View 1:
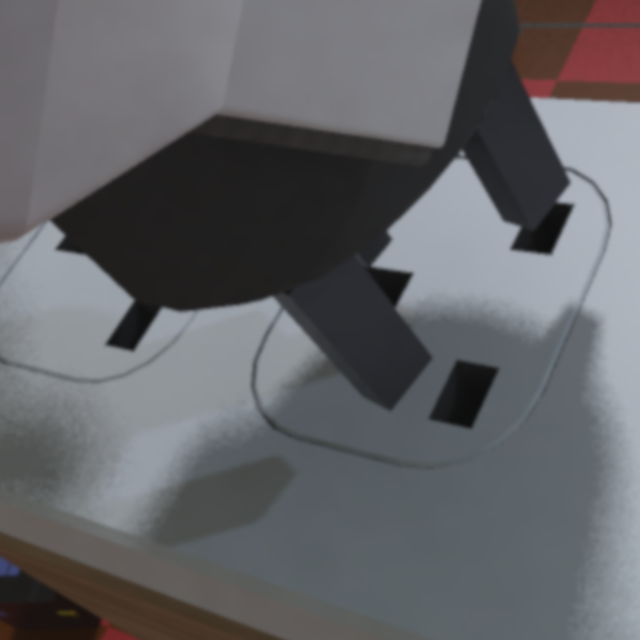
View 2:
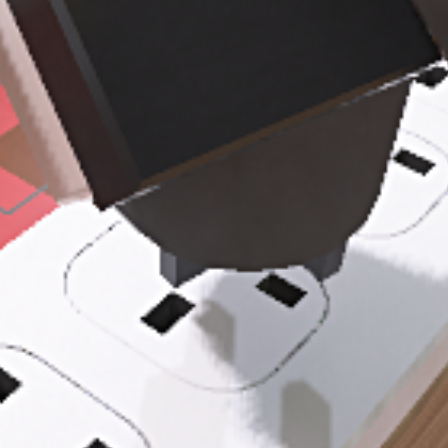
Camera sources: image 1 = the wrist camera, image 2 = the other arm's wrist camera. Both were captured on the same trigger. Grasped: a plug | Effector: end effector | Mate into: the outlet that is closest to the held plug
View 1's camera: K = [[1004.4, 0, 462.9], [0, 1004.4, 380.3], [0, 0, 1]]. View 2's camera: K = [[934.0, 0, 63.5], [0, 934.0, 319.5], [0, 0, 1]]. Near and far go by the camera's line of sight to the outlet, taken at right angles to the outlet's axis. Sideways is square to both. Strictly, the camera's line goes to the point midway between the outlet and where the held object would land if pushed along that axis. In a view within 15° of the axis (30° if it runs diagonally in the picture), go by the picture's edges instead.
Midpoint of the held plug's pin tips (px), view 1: (405, 265)
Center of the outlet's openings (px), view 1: (427, 294)
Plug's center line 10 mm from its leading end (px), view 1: (356, 196)
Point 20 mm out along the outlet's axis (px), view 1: (355, 164)
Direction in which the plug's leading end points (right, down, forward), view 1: [0.42, 0.55, 0.72]
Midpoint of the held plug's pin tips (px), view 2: (224, 250)
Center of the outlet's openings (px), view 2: (195, 288)
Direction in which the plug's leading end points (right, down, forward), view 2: [0.07, 0.59, 0.80]
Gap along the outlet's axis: 9.1 mm
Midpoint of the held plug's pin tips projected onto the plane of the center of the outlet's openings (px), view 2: (217, 289)
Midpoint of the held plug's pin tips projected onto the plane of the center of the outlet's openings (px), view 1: (435, 318)
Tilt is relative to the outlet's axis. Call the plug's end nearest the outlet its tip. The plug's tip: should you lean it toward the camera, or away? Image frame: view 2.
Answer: toward
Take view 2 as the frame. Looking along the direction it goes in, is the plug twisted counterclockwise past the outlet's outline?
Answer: No.
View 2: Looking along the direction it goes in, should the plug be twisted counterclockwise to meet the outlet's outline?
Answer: Yes.
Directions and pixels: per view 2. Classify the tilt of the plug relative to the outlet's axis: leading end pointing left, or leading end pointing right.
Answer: Right
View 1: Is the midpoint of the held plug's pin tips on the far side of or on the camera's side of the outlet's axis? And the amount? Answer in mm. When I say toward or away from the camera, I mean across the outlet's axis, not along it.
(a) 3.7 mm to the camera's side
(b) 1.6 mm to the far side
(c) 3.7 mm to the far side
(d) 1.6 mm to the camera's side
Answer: a
